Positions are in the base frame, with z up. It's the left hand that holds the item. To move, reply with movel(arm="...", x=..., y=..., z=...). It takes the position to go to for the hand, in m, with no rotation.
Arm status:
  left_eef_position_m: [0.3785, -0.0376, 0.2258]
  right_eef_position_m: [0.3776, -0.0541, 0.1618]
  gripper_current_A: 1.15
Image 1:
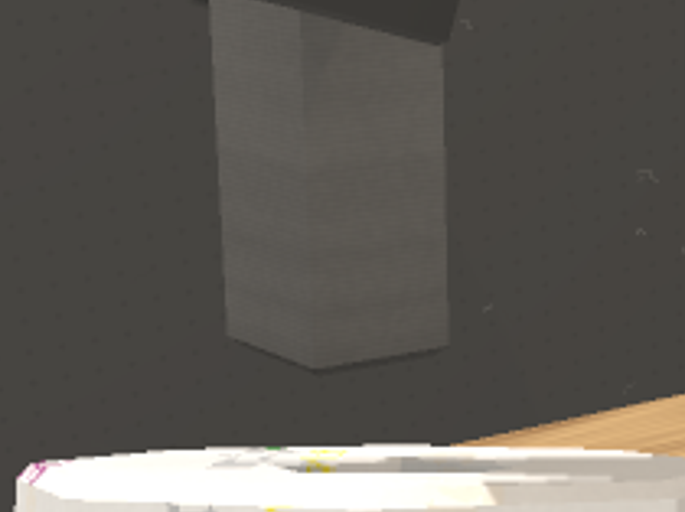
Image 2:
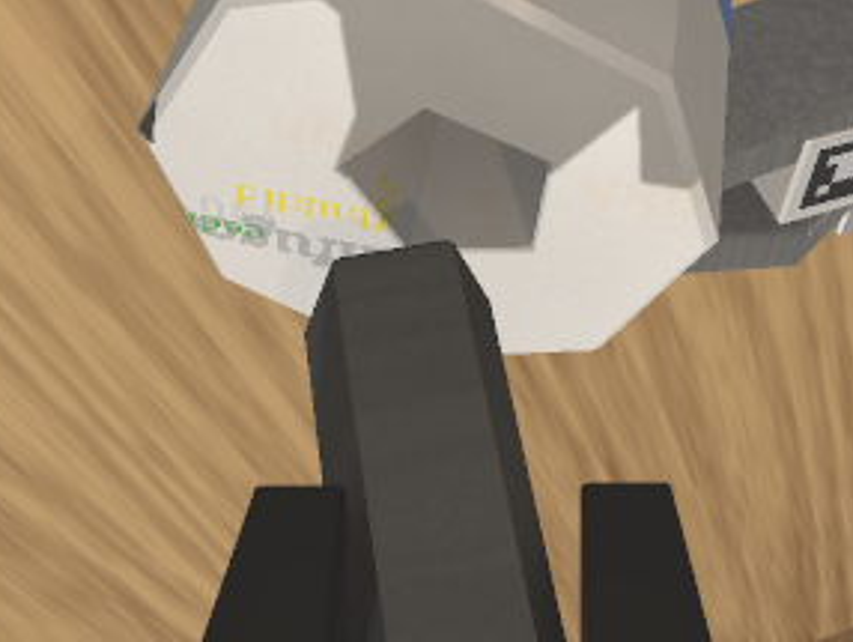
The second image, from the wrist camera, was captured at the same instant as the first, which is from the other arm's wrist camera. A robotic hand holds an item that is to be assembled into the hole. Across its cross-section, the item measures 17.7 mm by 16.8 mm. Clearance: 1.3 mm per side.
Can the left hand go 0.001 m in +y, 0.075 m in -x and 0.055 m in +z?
movel(arm="left", x=0.3035, y=-0.0366, z=0.2808)
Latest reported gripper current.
1.15 A
